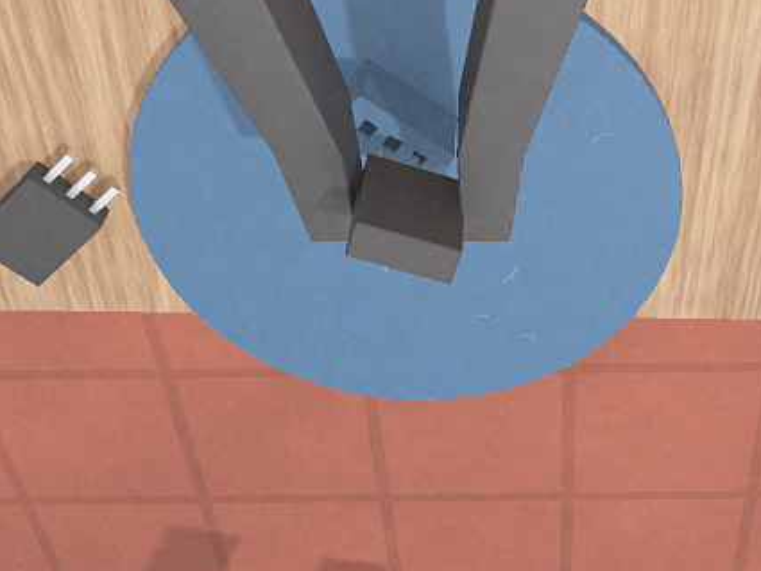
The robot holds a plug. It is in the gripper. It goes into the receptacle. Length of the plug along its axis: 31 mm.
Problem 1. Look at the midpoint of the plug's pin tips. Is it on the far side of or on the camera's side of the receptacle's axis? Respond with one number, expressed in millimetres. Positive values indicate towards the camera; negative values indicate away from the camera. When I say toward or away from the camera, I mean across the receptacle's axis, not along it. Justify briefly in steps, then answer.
Tip at (413, 159), receptacle at (392, 145)
Gap along the axis ≈ 0.3 mm
Pushed straight in, it lands at (413, 158)
Its miss has a component of 10.5 px away from the camera
Scale that way ≈ 4.77 px/mm
Offset = 10.5 / 4.77 = 2.2 mm
Final answer: -2.2
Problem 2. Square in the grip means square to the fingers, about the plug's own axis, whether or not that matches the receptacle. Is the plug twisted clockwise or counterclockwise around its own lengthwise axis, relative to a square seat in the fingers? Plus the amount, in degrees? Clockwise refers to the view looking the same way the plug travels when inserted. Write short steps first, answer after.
Across its tip, its midline runs from (380, 150) to (445, 169)
Square in the fingers, that would run from (379, 160) to (447, 159)
So it's rolled about 19° clockwise
Final answer: clockwise, 19°
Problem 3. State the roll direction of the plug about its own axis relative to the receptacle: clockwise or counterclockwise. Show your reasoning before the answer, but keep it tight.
Across its tip, its midline runs from (380, 150) to (445, 169)
Matched to the receptacle, that would run from (385, 141) to (440, 178)
So it's rolled about 19° counterclockwise
Final answer: counterclockwise
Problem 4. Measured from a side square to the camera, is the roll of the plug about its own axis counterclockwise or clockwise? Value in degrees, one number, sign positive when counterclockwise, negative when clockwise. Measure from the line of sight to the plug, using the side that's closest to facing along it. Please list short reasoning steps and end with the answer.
Across its tip, its midline runs from (380, 150) to (445, 169)
Square to the camera, that would run from (379, 156) to (447, 163)
So it's rolled about 12° clockwise
Final answer: -12
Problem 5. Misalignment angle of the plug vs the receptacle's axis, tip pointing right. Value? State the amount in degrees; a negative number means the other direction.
0
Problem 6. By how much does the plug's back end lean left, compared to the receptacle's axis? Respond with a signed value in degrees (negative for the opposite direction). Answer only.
0
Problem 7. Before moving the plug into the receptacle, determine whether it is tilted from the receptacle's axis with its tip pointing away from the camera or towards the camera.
away
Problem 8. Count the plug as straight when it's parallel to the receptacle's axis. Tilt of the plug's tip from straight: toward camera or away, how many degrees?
Away, 9°
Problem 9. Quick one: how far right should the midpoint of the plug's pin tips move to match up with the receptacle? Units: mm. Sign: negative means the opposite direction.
-3.9
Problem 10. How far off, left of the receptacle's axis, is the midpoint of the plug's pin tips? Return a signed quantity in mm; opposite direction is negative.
-3.9
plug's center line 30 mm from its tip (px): (404, 251)
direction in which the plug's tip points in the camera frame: [-0.02, -0.48, 0.88]
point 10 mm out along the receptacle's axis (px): (386, 180)
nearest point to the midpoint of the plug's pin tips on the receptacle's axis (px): (392, 146)
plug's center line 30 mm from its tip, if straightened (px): (399, 276)
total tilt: 9°
